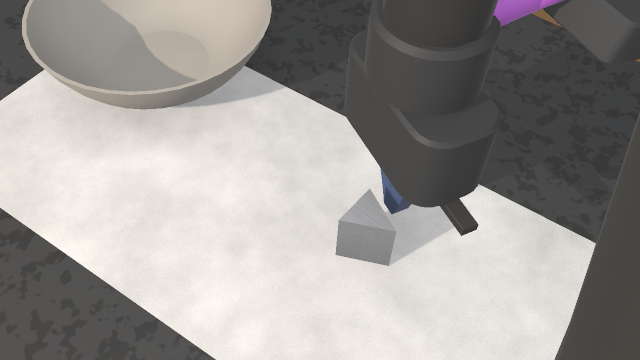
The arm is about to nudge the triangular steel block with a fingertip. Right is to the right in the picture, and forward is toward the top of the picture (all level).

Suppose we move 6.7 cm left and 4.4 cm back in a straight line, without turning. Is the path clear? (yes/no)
no
